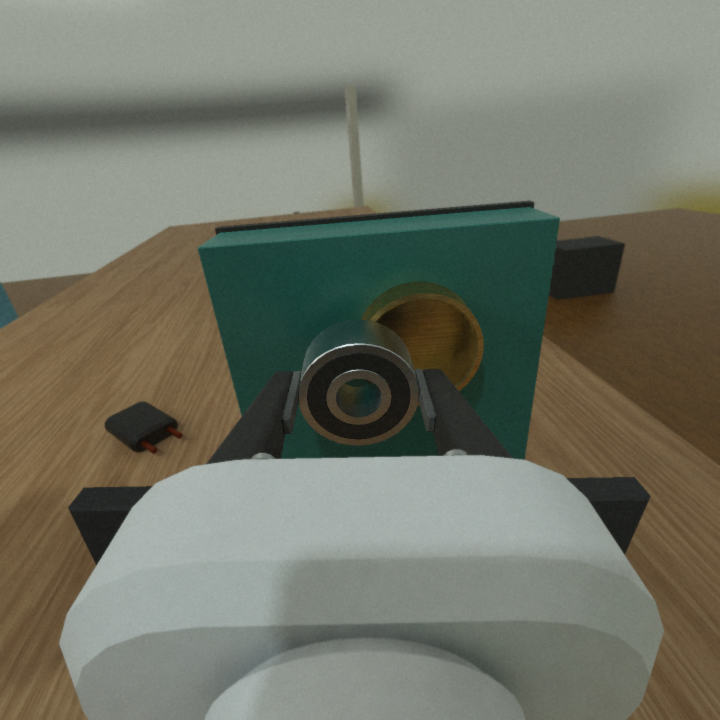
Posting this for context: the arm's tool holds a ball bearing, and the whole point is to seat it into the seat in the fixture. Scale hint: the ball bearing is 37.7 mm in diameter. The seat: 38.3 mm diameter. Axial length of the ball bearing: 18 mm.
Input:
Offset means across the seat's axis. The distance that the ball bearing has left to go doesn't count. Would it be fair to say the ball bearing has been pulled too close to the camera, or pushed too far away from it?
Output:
pushed
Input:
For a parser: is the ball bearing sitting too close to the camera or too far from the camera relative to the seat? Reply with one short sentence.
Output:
It is too far from the camera.
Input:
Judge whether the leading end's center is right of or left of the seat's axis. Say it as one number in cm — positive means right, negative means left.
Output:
-2.24
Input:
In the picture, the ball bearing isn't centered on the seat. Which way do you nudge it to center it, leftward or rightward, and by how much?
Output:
Rightward, 22.4 mm
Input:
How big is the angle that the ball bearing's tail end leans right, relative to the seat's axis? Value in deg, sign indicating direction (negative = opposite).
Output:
1
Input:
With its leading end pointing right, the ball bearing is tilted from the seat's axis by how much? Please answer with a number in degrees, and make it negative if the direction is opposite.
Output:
-1
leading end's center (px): (357, 369)
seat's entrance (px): (420, 353)
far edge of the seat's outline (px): (425, 399)
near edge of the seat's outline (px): (414, 301)
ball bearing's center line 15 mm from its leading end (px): (358, 393)
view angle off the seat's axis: 28°
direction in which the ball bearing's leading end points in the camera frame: [-0.03, -0.47, 0.88]
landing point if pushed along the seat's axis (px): (357, 368)
